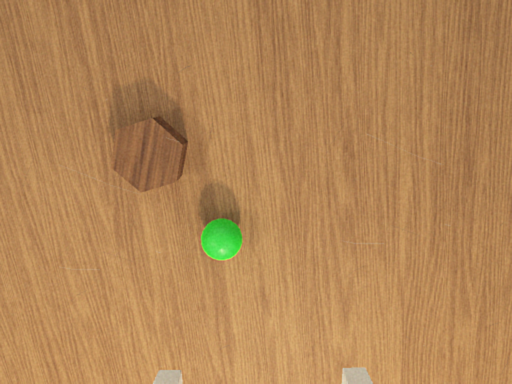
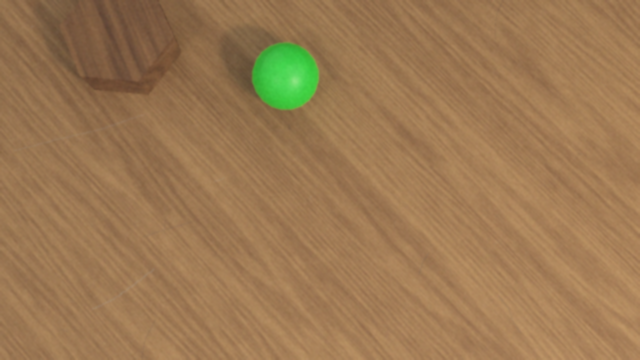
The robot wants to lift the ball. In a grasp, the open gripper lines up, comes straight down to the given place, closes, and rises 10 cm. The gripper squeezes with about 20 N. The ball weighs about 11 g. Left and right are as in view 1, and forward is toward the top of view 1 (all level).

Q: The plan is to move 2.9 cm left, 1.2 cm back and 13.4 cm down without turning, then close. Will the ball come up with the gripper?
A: No.

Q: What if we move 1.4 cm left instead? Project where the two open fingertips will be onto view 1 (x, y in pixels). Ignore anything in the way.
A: (149, 381) and (308, 379)

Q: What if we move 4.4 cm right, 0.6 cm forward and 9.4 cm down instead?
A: (275, 265) and (376, 263)

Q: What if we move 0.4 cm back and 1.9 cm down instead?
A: (190, 357) and (332, 355)

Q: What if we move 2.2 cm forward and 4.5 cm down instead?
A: (197, 281) and (324, 279)

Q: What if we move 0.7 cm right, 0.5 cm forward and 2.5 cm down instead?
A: (206, 333) and (345, 331)

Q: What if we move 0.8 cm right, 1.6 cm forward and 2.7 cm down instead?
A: (207, 310) and (347, 308)
